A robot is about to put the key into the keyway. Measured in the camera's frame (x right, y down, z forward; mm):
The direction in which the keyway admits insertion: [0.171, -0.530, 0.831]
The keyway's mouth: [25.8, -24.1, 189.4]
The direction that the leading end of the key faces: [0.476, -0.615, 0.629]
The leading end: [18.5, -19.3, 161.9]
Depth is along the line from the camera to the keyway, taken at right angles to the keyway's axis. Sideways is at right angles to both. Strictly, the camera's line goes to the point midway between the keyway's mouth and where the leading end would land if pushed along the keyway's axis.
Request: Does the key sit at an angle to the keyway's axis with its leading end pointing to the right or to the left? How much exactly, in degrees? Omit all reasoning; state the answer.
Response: Right, 18°
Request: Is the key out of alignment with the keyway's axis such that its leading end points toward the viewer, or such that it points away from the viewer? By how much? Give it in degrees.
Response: Toward, 12°
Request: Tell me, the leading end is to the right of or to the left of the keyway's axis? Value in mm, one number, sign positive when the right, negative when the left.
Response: -3.6
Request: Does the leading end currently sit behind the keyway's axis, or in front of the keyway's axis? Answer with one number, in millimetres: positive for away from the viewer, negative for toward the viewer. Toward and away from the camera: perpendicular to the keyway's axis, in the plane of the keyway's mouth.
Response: -10.5
